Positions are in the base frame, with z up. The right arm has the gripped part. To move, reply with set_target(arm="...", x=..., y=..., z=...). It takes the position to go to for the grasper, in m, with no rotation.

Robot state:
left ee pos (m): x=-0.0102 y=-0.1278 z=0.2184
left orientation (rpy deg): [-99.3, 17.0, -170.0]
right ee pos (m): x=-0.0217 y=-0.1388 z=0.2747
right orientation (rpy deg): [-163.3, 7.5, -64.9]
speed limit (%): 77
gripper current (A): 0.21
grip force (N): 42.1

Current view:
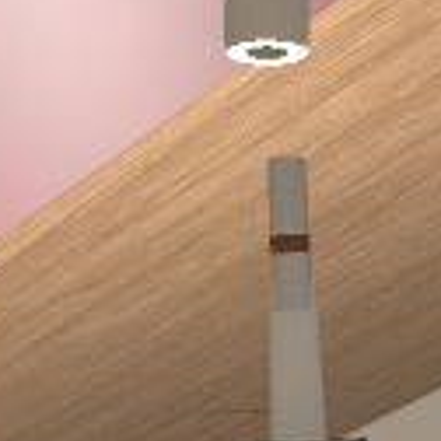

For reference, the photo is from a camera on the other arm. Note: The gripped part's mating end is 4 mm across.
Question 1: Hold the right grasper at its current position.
set_target(arm="right", x=-0.0217, y=-0.1388, z=0.2747)
